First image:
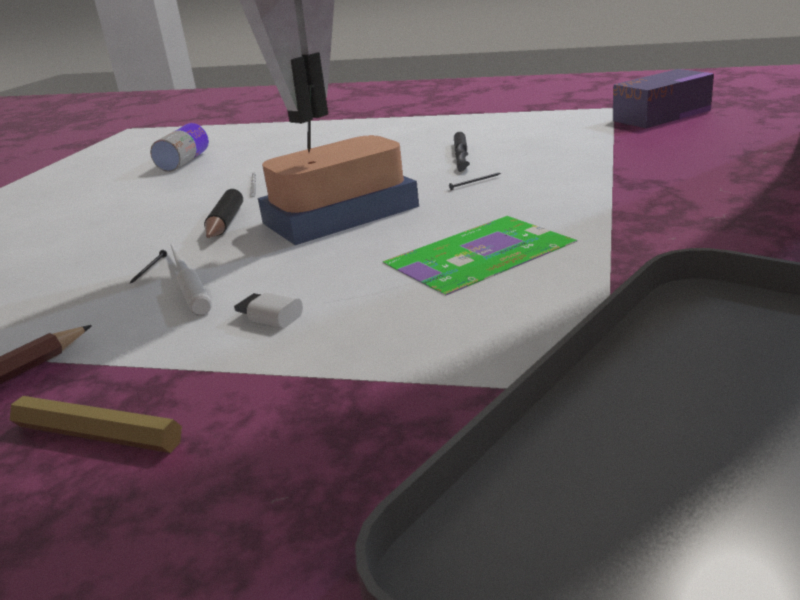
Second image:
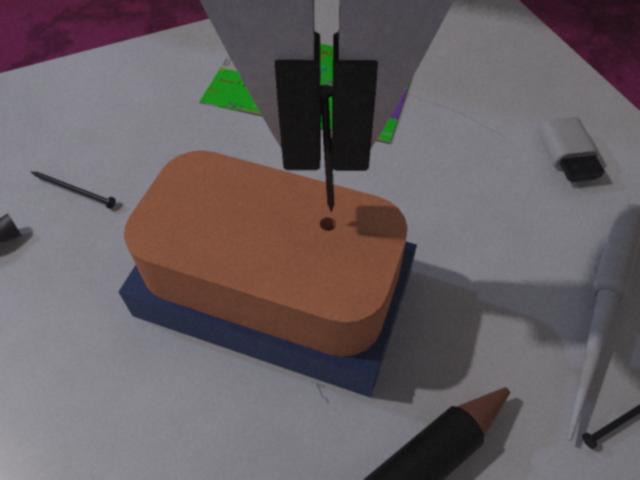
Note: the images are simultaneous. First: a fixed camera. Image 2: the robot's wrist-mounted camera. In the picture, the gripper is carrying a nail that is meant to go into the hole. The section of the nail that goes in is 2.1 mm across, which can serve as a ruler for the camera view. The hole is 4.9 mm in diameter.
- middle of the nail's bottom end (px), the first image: [309, 153]
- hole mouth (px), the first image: [311, 162]
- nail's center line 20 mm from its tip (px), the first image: [309, 119]
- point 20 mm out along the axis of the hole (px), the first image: [306, 127]
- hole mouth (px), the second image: [328, 223]
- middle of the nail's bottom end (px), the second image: [331, 212]
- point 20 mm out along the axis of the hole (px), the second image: [328, 178]
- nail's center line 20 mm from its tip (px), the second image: [328, 155]
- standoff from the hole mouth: 5.6 mm
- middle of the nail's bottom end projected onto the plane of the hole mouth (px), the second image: [331, 223]
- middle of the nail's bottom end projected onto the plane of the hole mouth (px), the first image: [310, 163]
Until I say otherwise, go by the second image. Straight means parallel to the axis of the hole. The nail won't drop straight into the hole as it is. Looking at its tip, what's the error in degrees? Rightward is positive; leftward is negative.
+3°
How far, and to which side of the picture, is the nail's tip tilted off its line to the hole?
3° to the right
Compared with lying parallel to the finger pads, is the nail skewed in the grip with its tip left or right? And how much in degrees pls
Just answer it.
3° right
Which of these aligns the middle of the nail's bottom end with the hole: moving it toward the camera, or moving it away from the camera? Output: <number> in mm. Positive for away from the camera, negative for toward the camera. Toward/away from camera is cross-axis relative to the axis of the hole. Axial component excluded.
-0.1
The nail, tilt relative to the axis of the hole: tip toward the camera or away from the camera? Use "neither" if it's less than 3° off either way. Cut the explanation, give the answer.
toward
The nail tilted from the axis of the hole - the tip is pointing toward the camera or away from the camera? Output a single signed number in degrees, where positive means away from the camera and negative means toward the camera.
-10
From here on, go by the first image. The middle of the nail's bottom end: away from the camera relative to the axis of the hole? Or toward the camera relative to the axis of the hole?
toward
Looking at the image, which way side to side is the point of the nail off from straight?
Left
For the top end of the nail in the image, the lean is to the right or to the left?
right
